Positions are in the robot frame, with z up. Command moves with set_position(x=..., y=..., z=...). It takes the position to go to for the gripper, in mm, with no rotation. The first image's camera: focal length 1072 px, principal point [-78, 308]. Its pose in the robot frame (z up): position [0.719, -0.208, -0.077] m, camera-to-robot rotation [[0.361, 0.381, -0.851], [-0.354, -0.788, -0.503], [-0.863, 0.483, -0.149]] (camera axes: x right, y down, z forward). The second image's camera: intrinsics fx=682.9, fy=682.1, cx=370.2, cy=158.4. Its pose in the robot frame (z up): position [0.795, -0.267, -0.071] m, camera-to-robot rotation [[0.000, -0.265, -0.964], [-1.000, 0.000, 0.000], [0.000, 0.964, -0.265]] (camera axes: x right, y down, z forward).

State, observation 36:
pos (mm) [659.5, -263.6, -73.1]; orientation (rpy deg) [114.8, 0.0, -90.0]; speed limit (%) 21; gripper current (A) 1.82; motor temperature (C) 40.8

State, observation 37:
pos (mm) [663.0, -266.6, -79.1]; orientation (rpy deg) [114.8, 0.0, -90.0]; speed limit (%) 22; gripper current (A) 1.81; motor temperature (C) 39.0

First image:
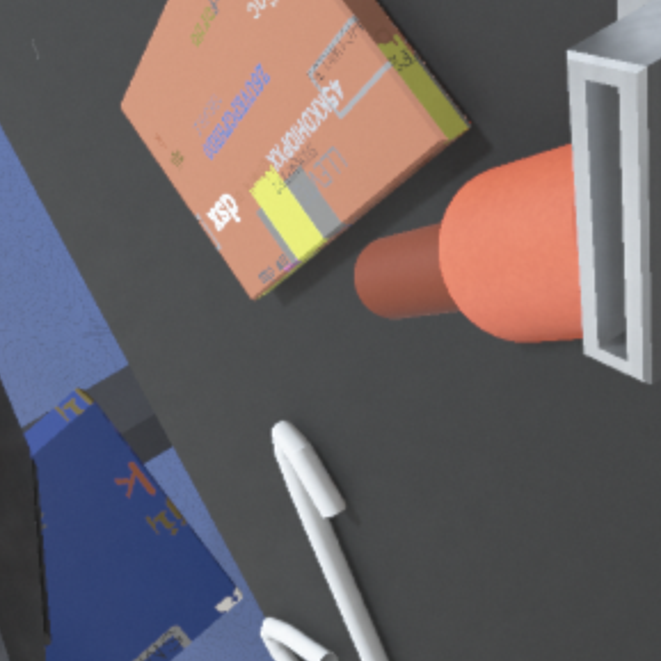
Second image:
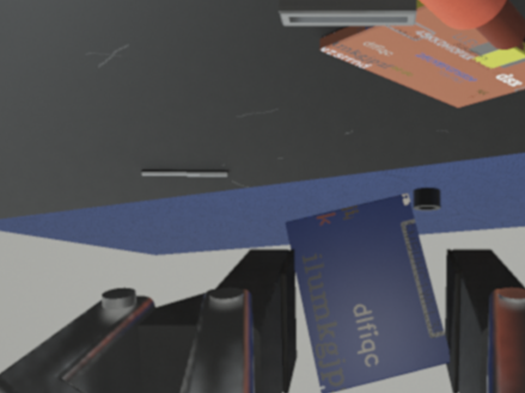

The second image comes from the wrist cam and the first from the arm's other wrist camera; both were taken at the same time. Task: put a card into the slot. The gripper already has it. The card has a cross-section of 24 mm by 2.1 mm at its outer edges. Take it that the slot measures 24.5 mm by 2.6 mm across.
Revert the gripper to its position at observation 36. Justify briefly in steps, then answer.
Now at [663.0, -266.6, -79.1]
Move by [-3.5, 3.0, 6.0]
x: 663.0 - 3.5 = 659.5
y: -266.6 + 3.0 = -263.6
z: -79.1 + 6.0 = -73.1
Answer: set_position(x=659.5, y=-263.6, z=-73.1)
